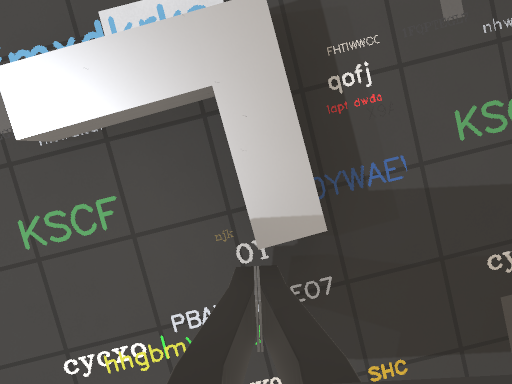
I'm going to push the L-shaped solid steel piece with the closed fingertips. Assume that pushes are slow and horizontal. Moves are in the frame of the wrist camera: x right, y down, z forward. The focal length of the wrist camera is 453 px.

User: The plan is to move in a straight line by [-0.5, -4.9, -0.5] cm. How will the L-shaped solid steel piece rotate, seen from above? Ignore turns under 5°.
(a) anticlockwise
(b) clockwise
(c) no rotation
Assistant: a

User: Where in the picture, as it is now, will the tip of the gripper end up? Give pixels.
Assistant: [242, 152]

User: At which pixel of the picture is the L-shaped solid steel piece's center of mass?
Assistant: [195, 106]
